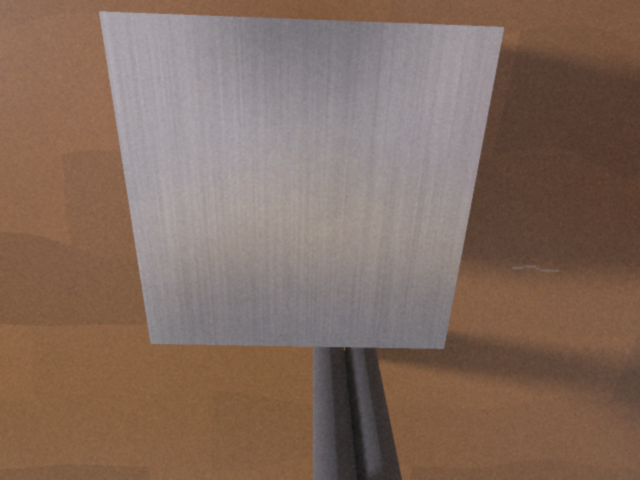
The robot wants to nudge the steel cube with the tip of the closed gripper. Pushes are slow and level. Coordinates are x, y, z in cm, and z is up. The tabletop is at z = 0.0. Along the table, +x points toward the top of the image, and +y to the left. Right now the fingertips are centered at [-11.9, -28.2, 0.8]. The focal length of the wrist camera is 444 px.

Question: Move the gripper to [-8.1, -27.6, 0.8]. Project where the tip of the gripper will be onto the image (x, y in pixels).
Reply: [318, 212]

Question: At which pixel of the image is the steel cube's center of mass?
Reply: [303, 164]

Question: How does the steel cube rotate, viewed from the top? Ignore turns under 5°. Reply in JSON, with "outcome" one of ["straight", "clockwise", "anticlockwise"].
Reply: {"outcome": "straight"}
